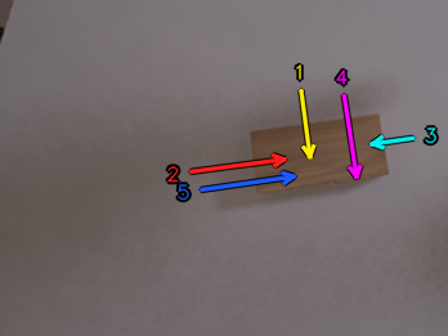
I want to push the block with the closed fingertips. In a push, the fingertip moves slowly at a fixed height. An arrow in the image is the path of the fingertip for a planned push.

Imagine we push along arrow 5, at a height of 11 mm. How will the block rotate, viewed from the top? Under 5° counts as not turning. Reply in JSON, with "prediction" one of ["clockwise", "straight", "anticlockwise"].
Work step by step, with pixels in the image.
The push goes from [201, 189] to [293, 176].
In the image, it goes mostly right.
The center of mass is at [319, 154].
The push's line passes below the center of mass.
Pushing right, below the center of mass, turns it counterclockwise.
Answer: {"prediction": "anticlockwise"}
